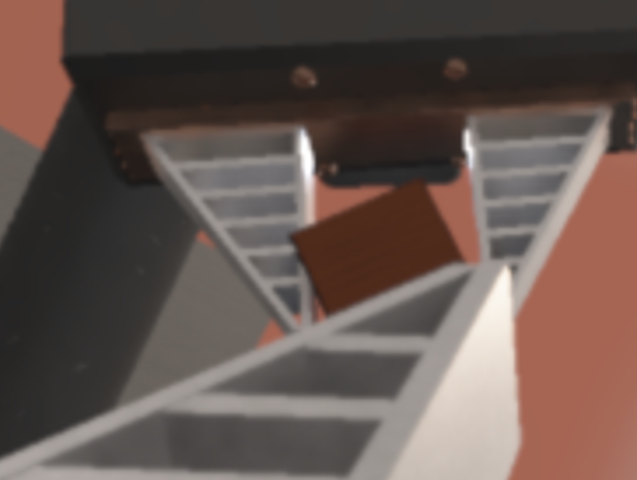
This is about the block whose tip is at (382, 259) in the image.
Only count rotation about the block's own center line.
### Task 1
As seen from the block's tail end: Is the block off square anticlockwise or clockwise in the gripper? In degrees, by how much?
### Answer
19° clockwise
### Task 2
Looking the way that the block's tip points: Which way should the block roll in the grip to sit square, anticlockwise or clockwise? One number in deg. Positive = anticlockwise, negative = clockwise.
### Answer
+19
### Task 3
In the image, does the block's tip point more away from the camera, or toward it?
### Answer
Toward
